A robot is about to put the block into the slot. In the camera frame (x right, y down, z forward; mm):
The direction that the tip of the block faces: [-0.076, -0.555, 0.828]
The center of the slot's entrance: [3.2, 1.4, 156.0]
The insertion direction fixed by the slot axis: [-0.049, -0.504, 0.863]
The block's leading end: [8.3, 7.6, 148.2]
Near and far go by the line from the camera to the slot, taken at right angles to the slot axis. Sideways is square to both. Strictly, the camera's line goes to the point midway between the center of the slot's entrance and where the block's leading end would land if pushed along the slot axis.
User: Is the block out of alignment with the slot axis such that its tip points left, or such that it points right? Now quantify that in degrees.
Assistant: Left, 1°

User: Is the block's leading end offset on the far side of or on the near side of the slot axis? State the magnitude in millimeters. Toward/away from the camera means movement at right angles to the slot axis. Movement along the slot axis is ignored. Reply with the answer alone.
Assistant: Far side, 2 mm

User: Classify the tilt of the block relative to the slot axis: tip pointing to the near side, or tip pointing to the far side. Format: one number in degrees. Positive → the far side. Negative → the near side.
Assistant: -4

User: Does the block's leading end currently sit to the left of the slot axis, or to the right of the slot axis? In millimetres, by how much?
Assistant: Right, 4 mm
